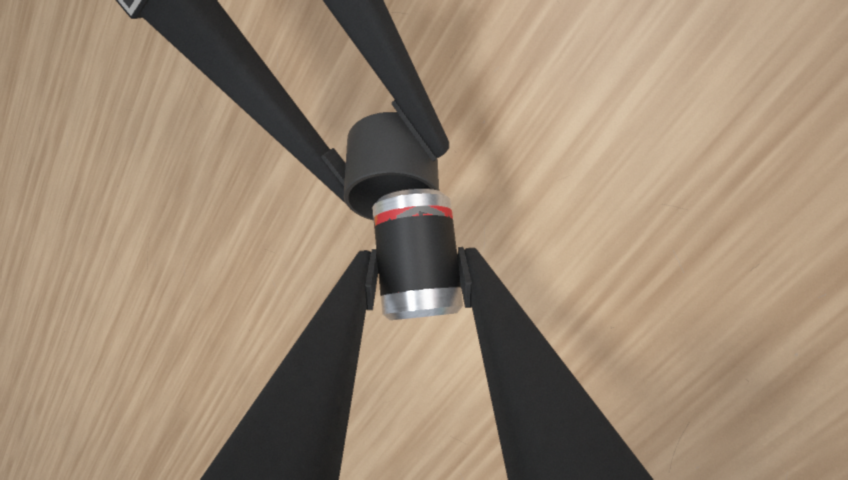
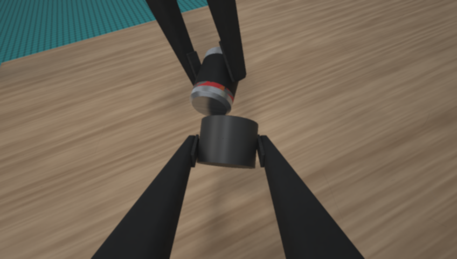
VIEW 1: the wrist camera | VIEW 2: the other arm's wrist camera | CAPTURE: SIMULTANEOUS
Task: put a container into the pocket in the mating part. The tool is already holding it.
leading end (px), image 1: (411, 198)
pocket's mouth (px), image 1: (391, 199)
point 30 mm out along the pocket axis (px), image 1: (391, 283)
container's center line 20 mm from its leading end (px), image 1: (417, 262)
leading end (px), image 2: (209, 107)
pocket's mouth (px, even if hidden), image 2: (229, 122)
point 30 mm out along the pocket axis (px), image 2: (234, 72)
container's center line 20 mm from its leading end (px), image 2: (218, 79)
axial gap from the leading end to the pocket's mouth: 6 mm
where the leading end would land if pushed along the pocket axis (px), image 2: (207, 118)
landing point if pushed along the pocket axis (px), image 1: (410, 180)
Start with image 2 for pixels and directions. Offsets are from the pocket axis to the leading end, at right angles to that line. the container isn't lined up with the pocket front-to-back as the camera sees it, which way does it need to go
back, away from the camera
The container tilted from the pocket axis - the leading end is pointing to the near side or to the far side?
near side
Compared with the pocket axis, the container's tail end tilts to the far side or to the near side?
far side
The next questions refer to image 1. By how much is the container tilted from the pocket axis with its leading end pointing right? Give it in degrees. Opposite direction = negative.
-5
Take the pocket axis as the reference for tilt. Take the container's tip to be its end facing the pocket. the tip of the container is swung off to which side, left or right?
left
